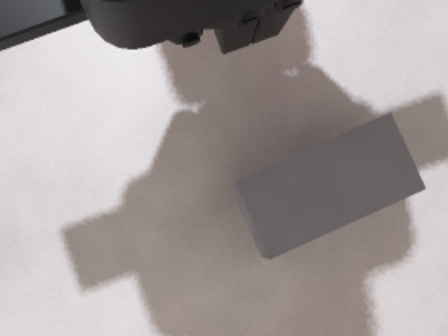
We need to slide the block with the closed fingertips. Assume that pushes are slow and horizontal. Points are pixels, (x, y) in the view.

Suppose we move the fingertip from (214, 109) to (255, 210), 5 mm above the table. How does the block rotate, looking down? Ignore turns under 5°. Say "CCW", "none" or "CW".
CCW

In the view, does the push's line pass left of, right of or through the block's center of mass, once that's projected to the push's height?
Left of it

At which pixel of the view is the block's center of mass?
(323, 187)

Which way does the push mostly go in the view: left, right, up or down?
down
